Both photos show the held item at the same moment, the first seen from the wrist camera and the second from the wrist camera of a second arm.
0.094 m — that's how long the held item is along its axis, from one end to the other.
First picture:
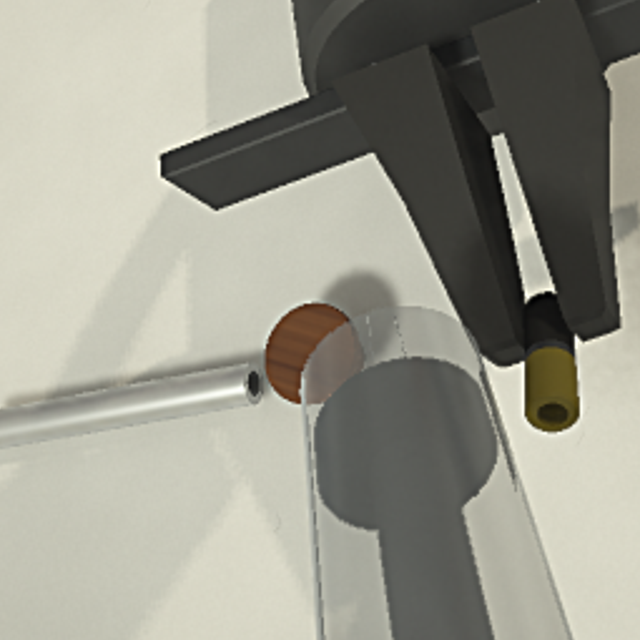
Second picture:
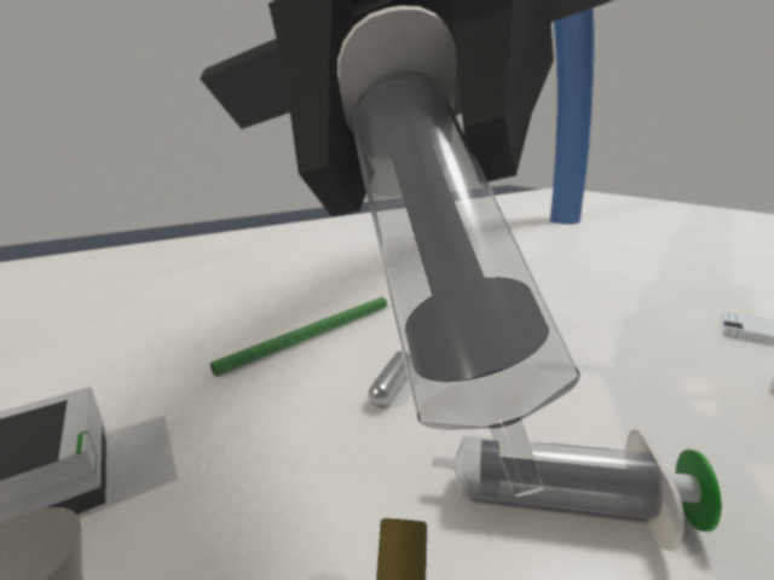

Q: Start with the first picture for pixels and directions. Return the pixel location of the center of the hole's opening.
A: (552, 414)
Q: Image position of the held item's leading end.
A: (381, 317)
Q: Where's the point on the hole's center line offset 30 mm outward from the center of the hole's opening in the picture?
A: (561, 618)
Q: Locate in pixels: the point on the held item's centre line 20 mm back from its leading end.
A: (403, 432)
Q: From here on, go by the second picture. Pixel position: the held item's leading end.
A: (529, 492)
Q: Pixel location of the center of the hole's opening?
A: (403, 519)
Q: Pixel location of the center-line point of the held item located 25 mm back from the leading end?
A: (468, 316)
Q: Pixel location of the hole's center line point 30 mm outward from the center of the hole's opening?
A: (411, 358)
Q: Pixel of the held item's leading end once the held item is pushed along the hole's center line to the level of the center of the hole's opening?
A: (531, 521)
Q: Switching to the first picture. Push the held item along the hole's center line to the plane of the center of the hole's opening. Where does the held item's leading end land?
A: (384, 302)
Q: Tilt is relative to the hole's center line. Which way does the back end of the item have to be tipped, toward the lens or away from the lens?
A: Away from the lens
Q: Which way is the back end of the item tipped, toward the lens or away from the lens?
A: Toward the lens
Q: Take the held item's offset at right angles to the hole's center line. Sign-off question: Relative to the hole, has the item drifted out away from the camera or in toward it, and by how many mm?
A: In toward the camera, 19.3 mm
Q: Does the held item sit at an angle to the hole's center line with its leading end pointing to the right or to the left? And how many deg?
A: 15° left
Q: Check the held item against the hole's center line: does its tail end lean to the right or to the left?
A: right
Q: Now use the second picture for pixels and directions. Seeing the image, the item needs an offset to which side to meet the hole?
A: The left
